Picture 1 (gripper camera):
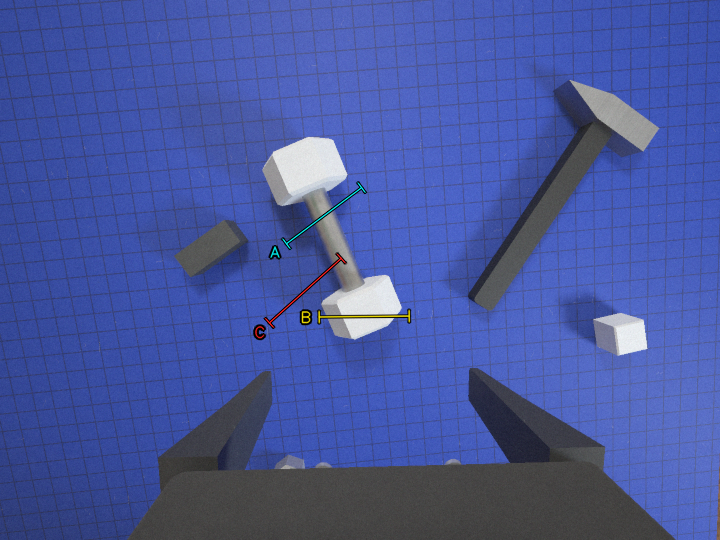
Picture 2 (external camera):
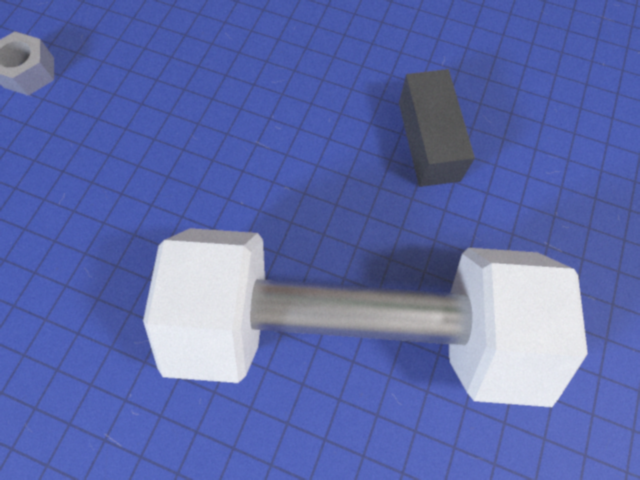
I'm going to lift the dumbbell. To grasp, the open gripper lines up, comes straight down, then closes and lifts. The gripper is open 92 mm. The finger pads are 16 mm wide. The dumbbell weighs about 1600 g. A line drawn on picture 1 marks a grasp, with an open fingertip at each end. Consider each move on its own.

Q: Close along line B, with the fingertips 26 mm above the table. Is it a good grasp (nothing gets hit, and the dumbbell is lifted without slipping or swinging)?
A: No

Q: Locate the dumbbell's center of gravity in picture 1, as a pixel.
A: (334, 240)

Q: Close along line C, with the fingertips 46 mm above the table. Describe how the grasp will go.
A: The fingers miss it, and close on air.
